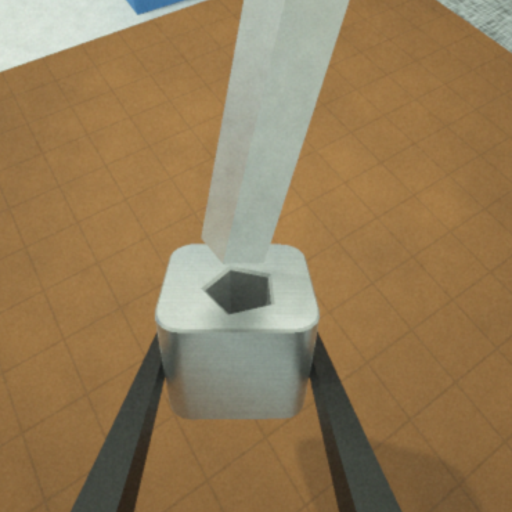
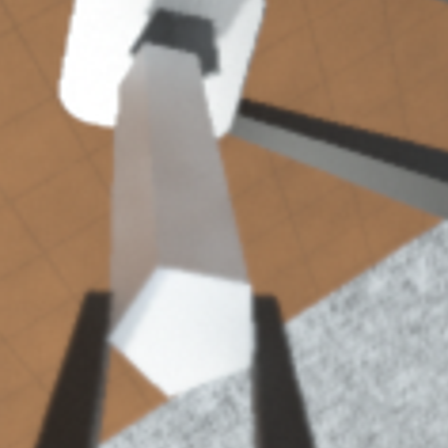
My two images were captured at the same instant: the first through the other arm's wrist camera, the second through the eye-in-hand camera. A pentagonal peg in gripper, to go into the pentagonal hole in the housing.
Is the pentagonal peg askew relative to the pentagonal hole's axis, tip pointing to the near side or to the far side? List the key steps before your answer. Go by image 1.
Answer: If it were straight, the pentagonal peg would be seen about 57° from end-on
It's seen about 54° from end-on
Its tail end leans 57 - 54 = 3° to the near side, so its tip points to the far side
=> far side

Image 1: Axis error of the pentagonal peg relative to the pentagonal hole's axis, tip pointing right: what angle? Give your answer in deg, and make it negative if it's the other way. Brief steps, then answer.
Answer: Tip at (236, 244)
30 mm back along its center line: (267, 123)
If it were straight, that would be at (236, 116)
The difference has a component of 30.8 px right
At about 5.13 px/mm, that's 30.8 / 5.13 = 6.0 mm
Its tail end leans asin(6.0 / 30) = 12° that way, so its tip points left
=> -12

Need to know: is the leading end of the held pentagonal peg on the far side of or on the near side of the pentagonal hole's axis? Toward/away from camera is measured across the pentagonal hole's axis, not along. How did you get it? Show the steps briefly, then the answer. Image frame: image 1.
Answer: Image 1: tip at (236, 244), pentagonal hole at (240, 288)
Image 2: tip at (161, 83), pentagonal hole at (177, 50)
Let g be the gap along the axis, d the offset away from image 1's camera, and s the offset to the right in image 1
s ≈ -1.3 mm
In image 1 it looks 10.4 mm out along the axis: 0.77 g + 0.64 d + 0.01 s = 10.4
In image 2 it looks -2.2 mm across the axis (right is positive): -0.99 d + 0.12 s = -2.2
Solving: g = 11.8 mm, d = 2.1 mm
=> far side

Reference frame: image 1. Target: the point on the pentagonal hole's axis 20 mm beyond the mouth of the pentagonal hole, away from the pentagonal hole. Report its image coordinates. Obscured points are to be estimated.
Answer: (241, 219)

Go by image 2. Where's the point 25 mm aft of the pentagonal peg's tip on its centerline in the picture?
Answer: (167, 133)

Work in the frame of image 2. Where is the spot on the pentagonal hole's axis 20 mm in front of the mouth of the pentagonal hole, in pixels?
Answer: (171, 102)

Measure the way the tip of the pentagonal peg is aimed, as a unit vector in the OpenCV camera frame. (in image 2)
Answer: [-0.10, -0.37, 0.92]

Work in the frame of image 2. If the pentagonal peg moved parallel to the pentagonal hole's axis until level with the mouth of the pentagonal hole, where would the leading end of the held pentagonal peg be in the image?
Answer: (165, 53)

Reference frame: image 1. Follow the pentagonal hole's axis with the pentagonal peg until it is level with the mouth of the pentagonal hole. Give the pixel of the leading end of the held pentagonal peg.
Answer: (236, 283)

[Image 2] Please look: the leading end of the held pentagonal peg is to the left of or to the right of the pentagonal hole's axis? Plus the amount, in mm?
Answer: left, 2.2 mm

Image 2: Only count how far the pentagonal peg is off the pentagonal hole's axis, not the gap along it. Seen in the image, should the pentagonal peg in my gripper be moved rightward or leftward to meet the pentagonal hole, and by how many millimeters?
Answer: Rightward, 2.2 mm
